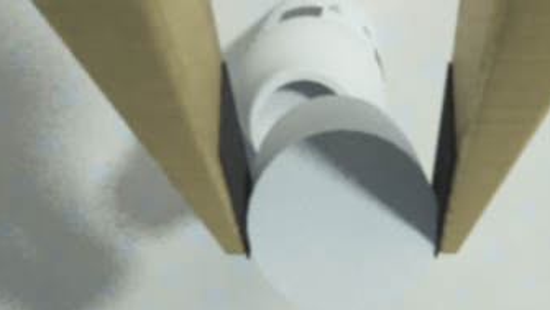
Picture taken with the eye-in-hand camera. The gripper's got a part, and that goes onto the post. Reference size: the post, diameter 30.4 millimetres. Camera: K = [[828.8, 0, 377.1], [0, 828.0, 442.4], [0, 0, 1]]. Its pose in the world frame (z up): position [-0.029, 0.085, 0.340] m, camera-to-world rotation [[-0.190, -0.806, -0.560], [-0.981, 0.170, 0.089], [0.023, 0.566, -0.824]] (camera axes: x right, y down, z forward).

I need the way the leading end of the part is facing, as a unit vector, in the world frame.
[0.01, 0.06, -1.00]
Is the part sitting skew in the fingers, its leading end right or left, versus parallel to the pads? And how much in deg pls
Left, 4 degrees
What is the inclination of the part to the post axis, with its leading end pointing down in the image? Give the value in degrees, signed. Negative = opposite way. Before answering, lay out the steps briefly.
Leading end at x=337, y=182
20 mm back along its center line: x=342, y=214
If it were straight, that would be at x=335, y=214
The difference has a component of 0.2 px up in the image
At about 5.14 px/mm, that's 0.2 / 5.14 = 0.0 mm
Its rear end leans asin(0.0 / 20) = 0° that way
Final answer: 0
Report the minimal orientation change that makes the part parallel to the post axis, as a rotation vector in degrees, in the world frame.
[-4, 1, 0]
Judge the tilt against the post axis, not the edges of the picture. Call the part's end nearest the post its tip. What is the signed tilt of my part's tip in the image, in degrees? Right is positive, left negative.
-4°
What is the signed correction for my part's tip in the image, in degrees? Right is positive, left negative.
4°
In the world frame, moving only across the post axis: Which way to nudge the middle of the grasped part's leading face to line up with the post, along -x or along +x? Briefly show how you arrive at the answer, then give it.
Move right ≈ -9.2 mm, along [-0.19, -0.98, 0.00]
Move down in the image ≈ 2.4 mm, along [-0.98, 0.19, 0.00]
x: -9.2 × -0.19 + 2.4 × -0.98 = -0.6 mm
Final answer: -x
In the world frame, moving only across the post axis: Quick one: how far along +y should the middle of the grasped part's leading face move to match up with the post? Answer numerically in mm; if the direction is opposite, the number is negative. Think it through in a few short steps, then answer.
Move right ≈ -9.2 mm, along [-0.19, -0.98, 0.00]
Move down in the image ≈ 2.4 mm, along [-0.98, 0.19, 0.00]
y: -9.2 × -0.98 + 2.4 × 0.19 = 9.5 mm
Final answer: 9.5
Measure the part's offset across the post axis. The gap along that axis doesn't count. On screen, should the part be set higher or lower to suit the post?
lower
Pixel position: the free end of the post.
x=306, y=129
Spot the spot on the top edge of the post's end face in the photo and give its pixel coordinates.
x=303, y=70
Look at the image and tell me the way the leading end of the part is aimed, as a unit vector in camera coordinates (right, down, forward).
[-0.09, -0.56, 0.82]
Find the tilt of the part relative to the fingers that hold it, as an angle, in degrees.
50 degrees
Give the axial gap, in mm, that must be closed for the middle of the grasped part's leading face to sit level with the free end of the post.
Unclear from nearly end-on: roughly 48 to 73 mm. A side view would settle it.
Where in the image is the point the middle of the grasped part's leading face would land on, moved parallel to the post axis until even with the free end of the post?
x=340, y=120
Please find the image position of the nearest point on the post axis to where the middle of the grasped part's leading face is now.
x=293, y=194
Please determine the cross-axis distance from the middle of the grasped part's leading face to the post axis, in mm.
9.5 mm
